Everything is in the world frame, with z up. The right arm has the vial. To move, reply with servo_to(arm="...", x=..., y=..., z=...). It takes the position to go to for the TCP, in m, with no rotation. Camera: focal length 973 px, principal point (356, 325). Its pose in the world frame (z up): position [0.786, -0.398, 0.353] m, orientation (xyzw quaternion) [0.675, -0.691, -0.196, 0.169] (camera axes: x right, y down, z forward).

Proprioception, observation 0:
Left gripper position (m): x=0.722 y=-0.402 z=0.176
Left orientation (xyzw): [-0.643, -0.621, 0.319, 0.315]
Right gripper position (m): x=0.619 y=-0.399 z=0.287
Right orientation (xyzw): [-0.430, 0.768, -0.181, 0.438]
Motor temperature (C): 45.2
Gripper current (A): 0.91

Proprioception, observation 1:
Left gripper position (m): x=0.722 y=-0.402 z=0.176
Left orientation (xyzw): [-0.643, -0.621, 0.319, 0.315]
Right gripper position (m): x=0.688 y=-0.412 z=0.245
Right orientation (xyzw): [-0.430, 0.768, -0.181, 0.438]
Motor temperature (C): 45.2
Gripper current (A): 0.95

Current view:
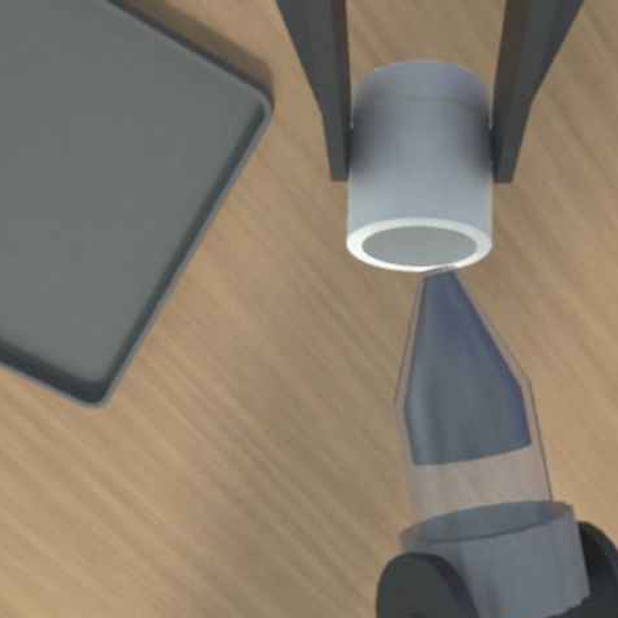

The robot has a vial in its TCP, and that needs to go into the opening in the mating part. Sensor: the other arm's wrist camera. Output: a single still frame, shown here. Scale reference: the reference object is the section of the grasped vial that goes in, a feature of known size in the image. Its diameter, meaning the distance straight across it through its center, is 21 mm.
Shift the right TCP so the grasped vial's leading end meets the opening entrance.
servo_to(arm="right", x=0.675, y=-0.410, z=0.211)
